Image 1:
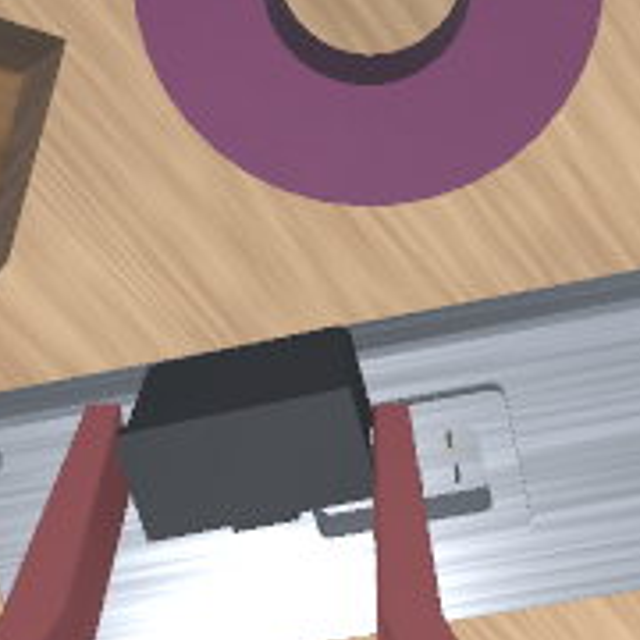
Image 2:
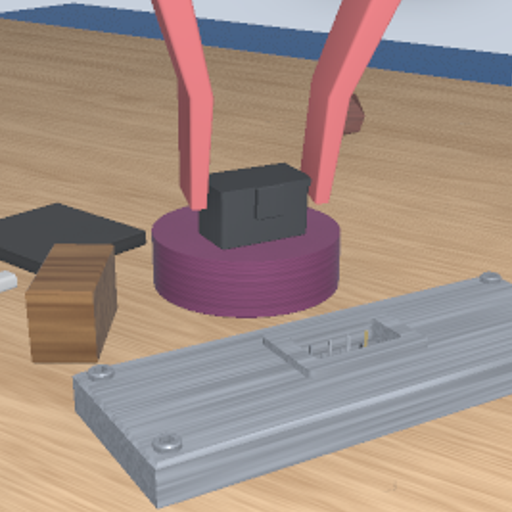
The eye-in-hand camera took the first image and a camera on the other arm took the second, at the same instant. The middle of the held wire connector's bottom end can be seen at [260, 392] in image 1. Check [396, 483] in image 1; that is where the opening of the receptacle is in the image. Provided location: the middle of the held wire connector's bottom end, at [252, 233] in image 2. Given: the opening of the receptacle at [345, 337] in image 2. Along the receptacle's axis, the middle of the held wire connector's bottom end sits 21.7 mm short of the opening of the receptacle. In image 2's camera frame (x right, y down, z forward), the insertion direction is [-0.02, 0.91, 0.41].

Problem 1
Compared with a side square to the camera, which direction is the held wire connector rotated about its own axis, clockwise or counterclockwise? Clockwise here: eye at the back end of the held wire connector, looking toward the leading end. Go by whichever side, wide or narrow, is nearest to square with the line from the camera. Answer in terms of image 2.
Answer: counterclockwise
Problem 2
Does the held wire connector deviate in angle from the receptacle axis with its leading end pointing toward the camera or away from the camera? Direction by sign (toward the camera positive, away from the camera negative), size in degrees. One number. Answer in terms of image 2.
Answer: -2
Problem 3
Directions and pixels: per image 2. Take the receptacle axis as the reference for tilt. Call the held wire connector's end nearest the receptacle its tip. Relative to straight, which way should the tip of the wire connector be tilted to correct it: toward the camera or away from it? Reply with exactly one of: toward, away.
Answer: toward
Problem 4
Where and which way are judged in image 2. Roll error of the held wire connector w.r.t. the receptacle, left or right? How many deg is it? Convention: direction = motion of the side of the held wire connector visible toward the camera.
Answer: right, 1°
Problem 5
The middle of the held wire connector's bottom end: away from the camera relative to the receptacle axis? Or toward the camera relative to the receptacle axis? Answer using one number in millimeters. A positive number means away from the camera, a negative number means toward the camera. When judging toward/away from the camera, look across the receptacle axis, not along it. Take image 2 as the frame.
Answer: 19.6
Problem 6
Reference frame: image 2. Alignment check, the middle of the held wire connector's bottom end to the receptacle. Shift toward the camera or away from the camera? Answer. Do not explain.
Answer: toward
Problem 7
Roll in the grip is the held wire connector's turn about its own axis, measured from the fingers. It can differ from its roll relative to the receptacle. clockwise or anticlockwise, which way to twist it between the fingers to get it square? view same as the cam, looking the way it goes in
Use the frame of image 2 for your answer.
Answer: clockwise
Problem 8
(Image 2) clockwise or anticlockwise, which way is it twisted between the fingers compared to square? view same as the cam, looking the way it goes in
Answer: anticlockwise
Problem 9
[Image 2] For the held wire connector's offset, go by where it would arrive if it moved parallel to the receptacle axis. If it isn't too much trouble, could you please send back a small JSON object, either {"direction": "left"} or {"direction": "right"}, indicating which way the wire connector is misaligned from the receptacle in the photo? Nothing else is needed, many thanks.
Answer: {"direction": "left"}
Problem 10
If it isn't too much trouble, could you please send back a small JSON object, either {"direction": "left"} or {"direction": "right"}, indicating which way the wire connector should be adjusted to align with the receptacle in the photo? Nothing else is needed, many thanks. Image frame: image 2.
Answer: {"direction": "right"}
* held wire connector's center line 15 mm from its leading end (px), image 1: [247, 460]
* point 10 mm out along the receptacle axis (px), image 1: [396, 523]
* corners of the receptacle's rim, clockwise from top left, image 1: [298, 457], [475, 425], [494, 509], [320, 540]
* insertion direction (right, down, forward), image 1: [0.04, -0.27, 0.96]
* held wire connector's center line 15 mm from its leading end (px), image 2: [254, 181]
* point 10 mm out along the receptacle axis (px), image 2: [347, 302]
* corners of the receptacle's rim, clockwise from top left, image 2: [287, 337], [371, 316], [403, 336], [317, 359]
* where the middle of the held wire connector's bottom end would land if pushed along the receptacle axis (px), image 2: [252, 305]
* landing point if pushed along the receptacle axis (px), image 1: [277, 318]
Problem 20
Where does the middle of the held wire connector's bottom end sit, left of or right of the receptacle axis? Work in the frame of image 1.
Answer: left
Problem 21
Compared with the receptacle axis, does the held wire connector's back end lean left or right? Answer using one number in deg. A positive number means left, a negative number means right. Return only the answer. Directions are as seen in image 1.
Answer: -1
